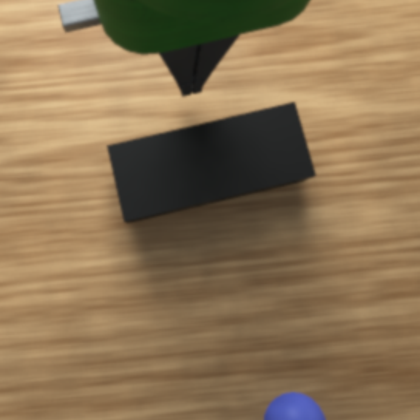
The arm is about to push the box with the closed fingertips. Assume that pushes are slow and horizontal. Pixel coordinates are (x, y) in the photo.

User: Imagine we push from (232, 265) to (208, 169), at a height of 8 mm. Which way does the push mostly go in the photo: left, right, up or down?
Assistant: up

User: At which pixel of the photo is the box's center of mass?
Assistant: (208, 164)

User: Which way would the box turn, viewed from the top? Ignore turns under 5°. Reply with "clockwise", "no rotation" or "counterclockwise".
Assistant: no rotation
